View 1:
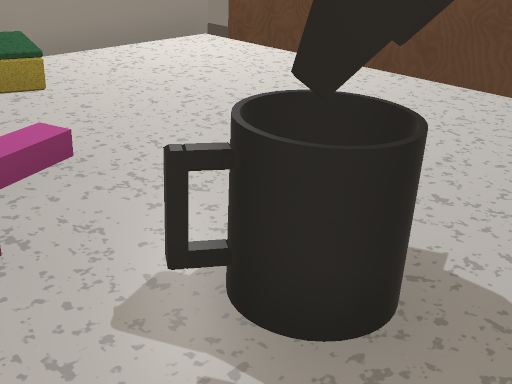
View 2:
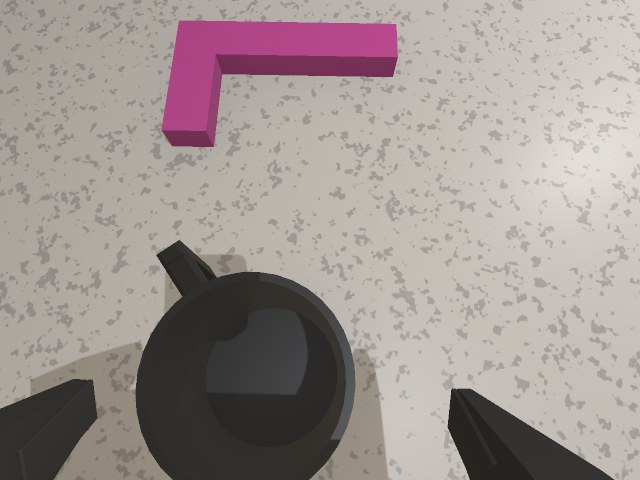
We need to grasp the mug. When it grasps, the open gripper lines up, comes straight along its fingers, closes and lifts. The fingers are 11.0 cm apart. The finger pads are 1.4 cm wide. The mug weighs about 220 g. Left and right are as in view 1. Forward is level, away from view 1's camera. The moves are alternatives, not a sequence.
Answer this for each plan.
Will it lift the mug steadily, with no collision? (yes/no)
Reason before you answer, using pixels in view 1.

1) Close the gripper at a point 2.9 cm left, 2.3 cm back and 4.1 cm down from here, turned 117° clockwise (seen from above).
Open fingertips: [207, 129] and [385, 218]
Their height above the table: 6.6 cm
Way in: clear.
The fingers overlap it by 2.4 cm from their tips.
Width at the pads: 7.2 cm
Once gripped, the pads press on it about 30° from head-on.
Weight: about 220 g
Center of mass: [305, 220]
The pads can hold that.
Answer: yes

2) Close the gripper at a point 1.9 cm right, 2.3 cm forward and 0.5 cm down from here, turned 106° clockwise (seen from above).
Open fingertips: [294, 41] and [511, 84]
Their height above the table: 10.3 cm
Way in: clear.
Between the pads: nothing. They close 2.8 cm to the side of it.
Answer: no

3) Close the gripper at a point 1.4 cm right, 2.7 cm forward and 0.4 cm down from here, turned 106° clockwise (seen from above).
Open fingertips: [283, 37] and [495, 79]
Their height above the table: 10.3 cm
Way in: clear.
Between the pads: nothing. They close 3.0 cm to the side of it.
Answer: no

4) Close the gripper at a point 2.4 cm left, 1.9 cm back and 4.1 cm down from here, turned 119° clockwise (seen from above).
Open fingertips: [222, 126] and [394, 215]
Their height above the table: 6.7 cm
Way in: clear.
The fingers overlap it by 2.5 cm from their tips.
Width at the pads: 7.6 cm
Once gripped, the pads press on it about 20° from head-on.
Weight: about 220 g
Center of mass: [305, 220]
The pads can hold that.
Answer: yes

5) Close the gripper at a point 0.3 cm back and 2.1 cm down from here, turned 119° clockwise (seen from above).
Open fingertips: [274, 79] and [460, 147]
Their height above the table: 8.7 cm
Way in: clear.
The fingers overlap it by 0.2 cm from their tips.
Width at the pads: 7.8 cm
Once gripped, the pads press on it about 10° from head-on.
Weight: about 220 g
Center of mass: [305, 220]
The pads can hold that.
Answer: yes

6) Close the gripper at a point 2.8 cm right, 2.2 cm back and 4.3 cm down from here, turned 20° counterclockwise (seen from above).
Open fingertips: [449, 238] and [402, 132]
Their height above the table: 6.5 cm
Way in: clear.
The fingers overlap it by 1.3 cm from their tips.
They meet a corner or a slope.
That's too steep for friction to hold.
Answer: no

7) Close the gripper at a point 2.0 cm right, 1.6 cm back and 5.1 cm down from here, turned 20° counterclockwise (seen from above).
Open fingertips: [417, 249] and [382, 142]
Their height above the table: 5.7 cm
Way in: clear.
The fingers overlap it by 2.8 cm from their tips.
They meet a corner or a slope.
That's too steep for friction to hold.
Answer: no
